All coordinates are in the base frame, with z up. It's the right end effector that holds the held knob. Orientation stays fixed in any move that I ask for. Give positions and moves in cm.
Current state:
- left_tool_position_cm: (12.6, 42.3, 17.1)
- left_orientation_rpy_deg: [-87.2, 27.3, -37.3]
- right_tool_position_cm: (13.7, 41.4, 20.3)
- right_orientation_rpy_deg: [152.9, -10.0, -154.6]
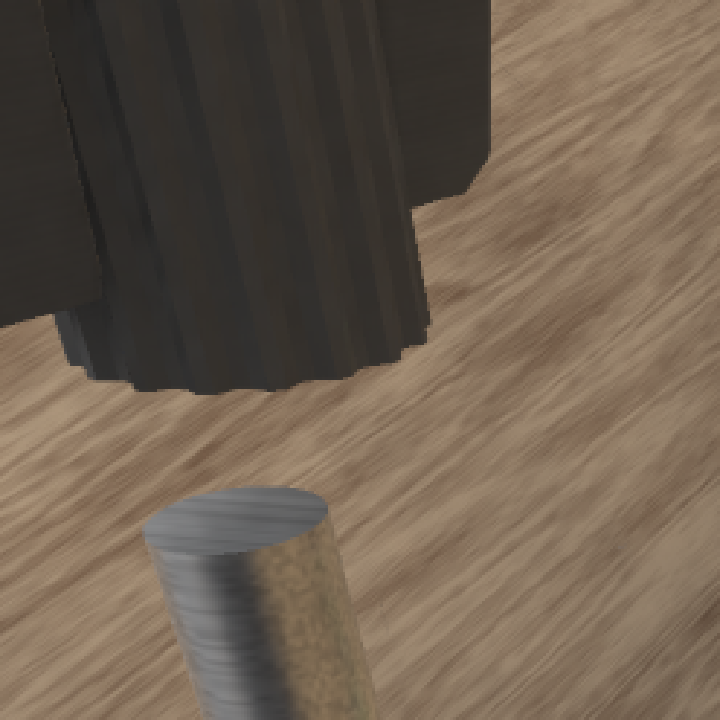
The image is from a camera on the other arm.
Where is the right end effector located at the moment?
(13.7, 41.4, 20.3)
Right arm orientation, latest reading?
[152.9, -10.0, -154.6]
